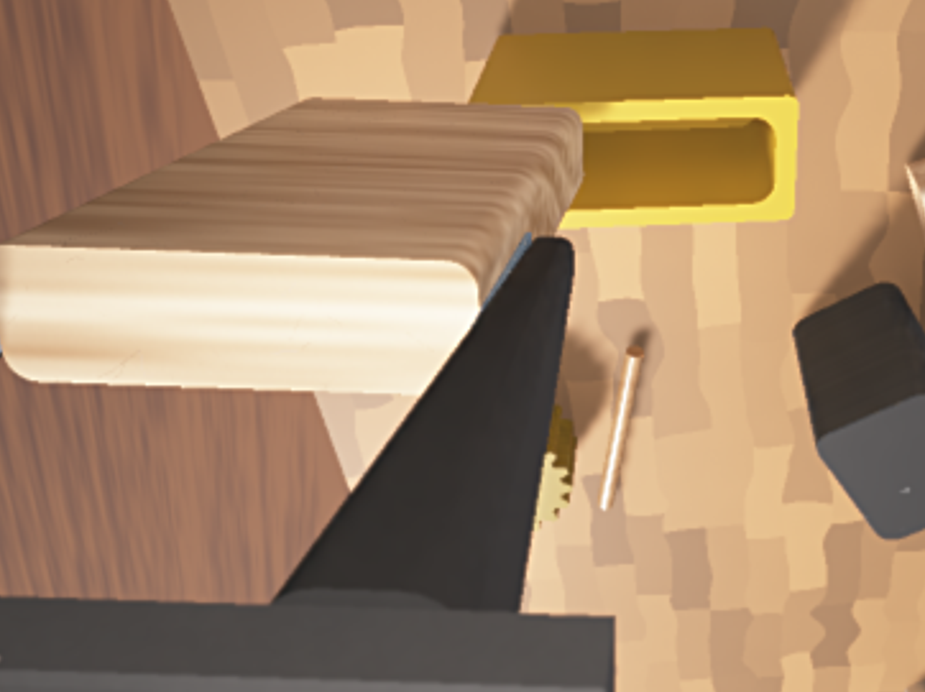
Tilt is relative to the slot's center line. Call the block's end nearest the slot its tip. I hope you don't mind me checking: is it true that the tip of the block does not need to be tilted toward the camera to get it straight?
No
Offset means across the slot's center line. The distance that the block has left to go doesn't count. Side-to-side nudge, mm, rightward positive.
39.8 mm
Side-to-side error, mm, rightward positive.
-39.8 mm
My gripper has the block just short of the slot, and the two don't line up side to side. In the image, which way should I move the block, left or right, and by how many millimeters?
Right, 39.8 mm
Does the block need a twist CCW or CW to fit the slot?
It needs a 3° twist CCW.
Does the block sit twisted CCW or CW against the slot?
It sits twisted 3° CW.
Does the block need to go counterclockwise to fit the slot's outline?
Yes
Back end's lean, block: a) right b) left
b
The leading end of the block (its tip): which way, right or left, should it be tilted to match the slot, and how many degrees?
Left, 7°
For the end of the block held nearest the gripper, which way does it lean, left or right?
left
